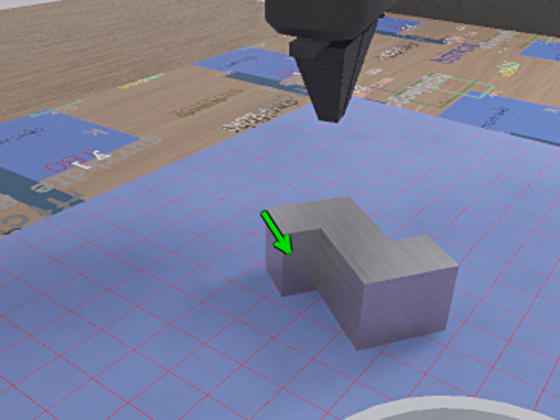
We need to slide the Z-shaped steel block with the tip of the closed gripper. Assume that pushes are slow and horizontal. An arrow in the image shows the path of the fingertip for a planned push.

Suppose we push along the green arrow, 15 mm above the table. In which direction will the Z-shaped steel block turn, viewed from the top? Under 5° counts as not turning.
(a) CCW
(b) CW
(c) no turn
a
